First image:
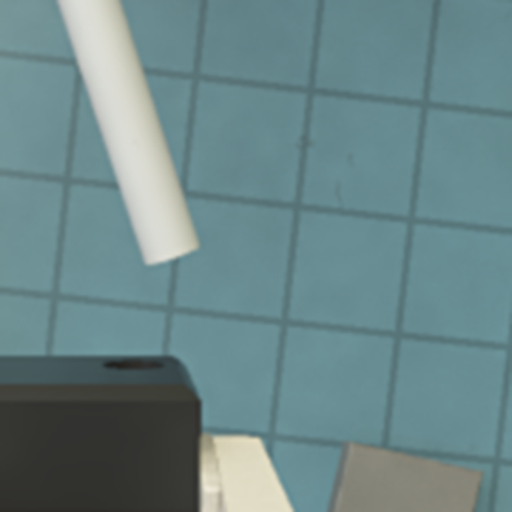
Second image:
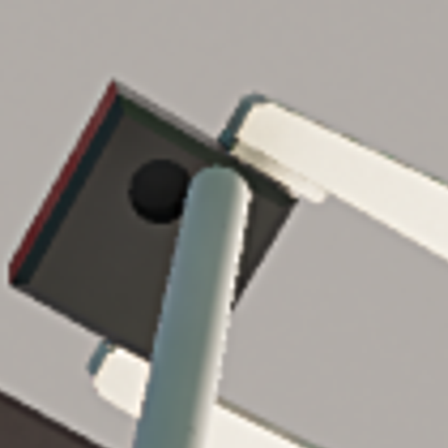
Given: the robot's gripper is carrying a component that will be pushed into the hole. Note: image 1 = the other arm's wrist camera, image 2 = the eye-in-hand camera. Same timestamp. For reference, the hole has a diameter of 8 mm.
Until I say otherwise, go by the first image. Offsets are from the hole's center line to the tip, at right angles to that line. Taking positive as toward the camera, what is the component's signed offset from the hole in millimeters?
+3.7 mm
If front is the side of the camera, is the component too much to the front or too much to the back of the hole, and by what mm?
Too much to the front, 3.7 mm.
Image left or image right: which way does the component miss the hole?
Image right
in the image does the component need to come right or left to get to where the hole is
left
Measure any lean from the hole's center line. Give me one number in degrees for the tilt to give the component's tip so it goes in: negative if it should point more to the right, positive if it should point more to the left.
+19.0°
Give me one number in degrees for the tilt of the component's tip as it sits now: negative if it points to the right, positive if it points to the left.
-19.0°
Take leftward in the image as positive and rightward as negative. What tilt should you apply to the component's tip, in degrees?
19.0°
